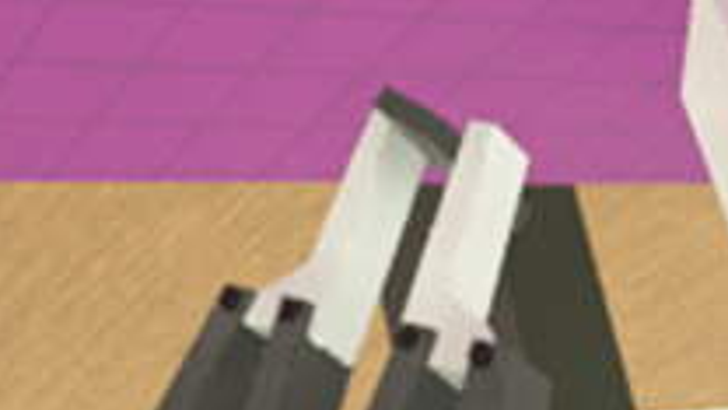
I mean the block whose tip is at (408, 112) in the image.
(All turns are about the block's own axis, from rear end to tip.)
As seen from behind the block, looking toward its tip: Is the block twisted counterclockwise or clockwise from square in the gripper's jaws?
Counterclockwise
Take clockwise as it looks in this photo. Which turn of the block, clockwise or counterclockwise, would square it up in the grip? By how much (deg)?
20° counterclockwise
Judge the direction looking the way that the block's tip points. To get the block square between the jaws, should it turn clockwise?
Yes
